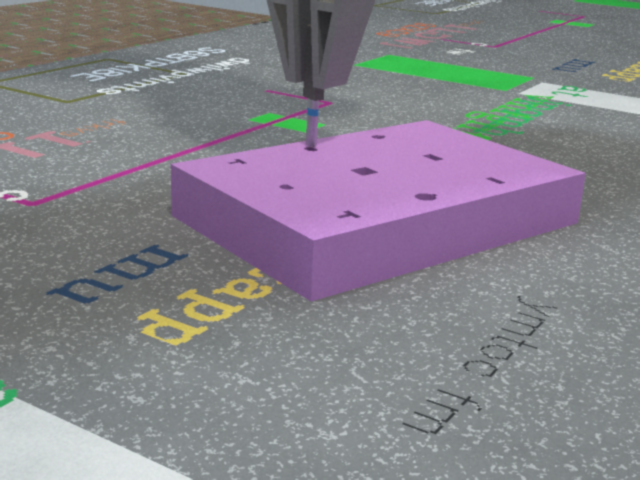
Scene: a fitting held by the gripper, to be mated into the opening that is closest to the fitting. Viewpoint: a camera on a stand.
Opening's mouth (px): (310, 148)
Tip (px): (311, 144)
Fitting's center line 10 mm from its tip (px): (312, 114)
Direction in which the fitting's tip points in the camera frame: [-0.05, 0.92, 0.38]
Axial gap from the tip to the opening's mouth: 0.6 mm
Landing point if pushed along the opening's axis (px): (311, 146)
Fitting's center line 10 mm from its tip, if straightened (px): (312, 114)
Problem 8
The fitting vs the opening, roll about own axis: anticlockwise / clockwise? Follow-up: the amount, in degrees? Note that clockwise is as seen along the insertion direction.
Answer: Hard to tell from this view: probably between 20 degrees clockwise and 15 degrees anticlockwise. A closer look or another angle would help.
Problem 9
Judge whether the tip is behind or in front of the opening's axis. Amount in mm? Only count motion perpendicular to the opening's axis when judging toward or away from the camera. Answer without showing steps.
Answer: 2.6 mm behind
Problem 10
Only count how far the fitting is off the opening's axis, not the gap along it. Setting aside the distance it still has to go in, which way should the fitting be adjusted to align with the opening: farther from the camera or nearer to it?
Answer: Nearer
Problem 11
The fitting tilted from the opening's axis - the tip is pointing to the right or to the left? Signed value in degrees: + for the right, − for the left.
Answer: 0
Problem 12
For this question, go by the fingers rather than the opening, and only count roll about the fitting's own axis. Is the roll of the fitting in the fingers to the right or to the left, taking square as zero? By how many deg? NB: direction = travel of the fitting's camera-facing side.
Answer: Unclear from this view: probably between 37 degrees left and 2 degrees left. I'd look again from closer, or from another side.
